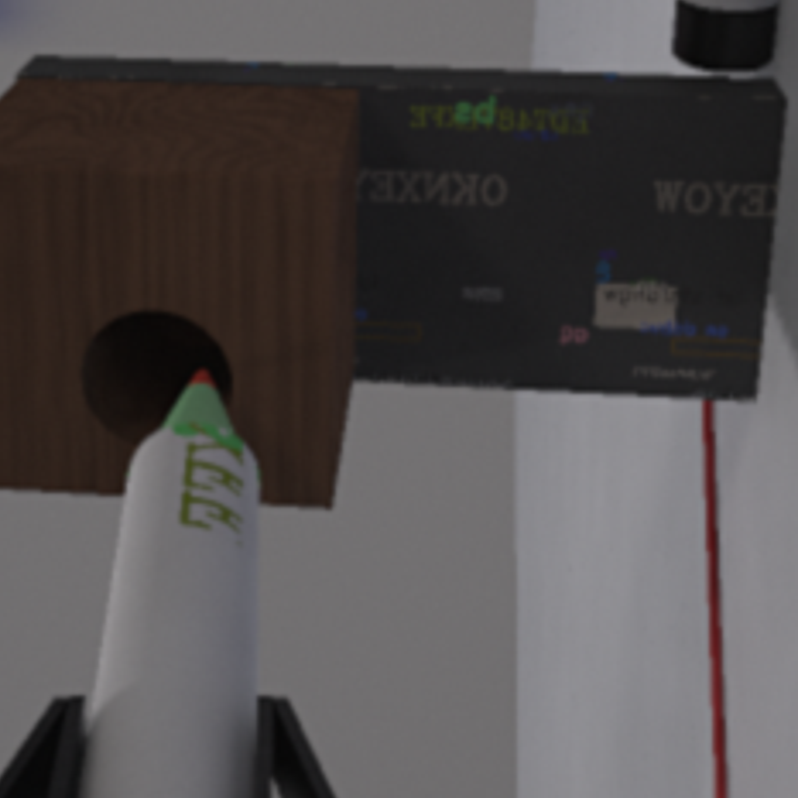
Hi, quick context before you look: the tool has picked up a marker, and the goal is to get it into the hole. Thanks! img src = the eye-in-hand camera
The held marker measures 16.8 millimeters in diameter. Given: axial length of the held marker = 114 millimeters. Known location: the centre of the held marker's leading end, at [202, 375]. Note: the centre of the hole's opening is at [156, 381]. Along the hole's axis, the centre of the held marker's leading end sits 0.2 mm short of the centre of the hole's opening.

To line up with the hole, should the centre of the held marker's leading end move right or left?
left

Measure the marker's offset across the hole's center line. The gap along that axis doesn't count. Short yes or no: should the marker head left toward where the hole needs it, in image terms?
Yes

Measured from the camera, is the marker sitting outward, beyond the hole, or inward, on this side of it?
Inward

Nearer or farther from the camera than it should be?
nearer

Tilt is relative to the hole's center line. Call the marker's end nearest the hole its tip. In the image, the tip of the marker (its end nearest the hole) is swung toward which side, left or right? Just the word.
left

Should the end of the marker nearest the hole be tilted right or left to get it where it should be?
right

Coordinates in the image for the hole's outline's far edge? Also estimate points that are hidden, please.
[132, 444]

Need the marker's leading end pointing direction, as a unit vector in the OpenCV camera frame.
[0.00, -0.32, 0.95]

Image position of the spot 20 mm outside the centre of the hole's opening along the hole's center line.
[130, 445]

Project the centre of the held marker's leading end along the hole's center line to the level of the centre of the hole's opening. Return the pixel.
[203, 374]

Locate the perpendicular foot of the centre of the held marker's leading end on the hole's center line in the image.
[156, 381]

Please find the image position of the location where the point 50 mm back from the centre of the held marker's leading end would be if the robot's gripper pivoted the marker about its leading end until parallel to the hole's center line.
[137, 558]
